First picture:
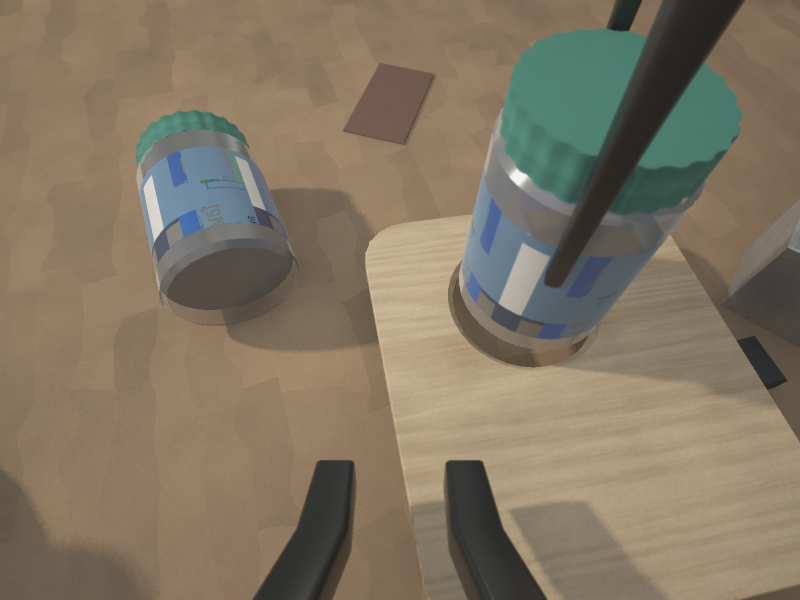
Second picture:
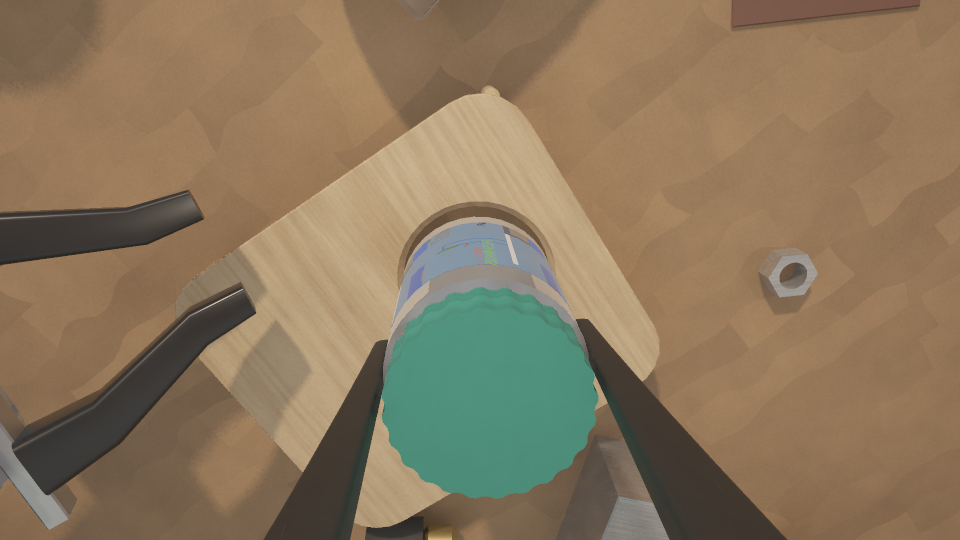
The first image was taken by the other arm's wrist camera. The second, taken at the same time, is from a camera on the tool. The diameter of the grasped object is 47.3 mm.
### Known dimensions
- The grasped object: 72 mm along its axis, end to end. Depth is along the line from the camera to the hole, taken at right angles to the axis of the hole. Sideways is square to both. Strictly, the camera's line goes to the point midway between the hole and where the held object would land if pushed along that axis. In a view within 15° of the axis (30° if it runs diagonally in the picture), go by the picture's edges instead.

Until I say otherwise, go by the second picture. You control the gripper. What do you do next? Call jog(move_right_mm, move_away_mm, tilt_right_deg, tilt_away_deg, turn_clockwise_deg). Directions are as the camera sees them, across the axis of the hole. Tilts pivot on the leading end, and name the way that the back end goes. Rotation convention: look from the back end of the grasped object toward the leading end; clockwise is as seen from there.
jog(0.1, 0.0, 0, 0, 0)
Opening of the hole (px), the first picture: (523, 300)
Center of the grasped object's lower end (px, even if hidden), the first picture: (529, 287)
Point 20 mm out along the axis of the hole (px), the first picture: (540, 265)
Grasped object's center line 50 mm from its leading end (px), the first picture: (584, 173)
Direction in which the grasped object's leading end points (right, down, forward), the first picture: [-0.03, 0.53, 0.85]
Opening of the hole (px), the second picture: (477, 279)
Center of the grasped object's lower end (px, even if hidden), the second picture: (477, 287)
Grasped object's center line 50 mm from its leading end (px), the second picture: (485, 360)
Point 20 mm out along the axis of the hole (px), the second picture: (479, 301)
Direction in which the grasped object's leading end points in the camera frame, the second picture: [-0.04, -0.32, 0.95]
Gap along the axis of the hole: 8 mm
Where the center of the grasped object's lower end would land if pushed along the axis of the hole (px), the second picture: (476, 279)
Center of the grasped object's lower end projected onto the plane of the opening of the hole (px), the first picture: (523, 300)
